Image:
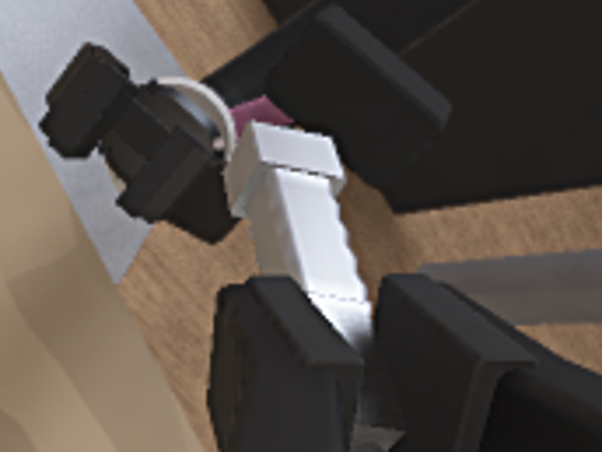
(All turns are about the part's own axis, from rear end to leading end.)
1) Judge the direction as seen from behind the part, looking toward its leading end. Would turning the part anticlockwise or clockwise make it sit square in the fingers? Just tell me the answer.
Anticlockwise
